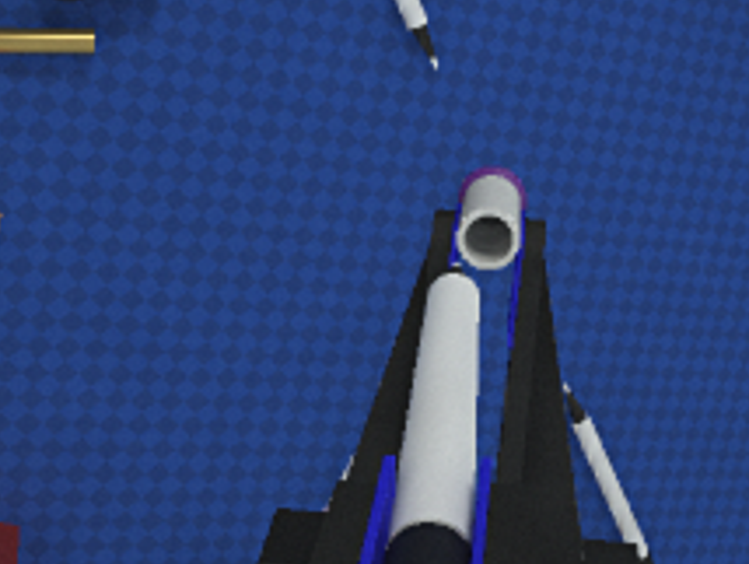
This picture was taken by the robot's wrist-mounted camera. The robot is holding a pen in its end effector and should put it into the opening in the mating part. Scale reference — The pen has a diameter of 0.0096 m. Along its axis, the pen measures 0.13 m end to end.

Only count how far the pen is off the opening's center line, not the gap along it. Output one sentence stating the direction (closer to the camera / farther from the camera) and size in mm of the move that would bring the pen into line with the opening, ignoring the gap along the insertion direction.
Move it 6.3 mm closer to the camera.

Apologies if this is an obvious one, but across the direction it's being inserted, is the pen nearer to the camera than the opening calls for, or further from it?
further

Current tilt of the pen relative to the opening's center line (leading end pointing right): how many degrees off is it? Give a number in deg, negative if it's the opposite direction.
-1

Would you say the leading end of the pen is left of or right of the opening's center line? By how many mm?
left, 5.7 mm

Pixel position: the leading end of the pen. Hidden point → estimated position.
[456, 265]

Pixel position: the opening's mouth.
[488, 239]

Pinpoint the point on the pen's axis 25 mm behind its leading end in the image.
[453, 301]

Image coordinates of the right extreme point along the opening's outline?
[512, 242]

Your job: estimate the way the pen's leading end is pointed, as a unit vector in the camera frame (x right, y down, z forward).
[-0.03, -0.14, 0.99]

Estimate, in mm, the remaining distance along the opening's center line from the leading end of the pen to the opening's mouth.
Unclear from nearly end-on: roughly 0 to 21 mm. A look from the side would settle it.

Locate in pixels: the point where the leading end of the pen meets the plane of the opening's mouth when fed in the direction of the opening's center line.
[456, 265]

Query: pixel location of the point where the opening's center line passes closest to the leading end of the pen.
[488, 239]

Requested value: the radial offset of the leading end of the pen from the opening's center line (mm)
8.5 mm
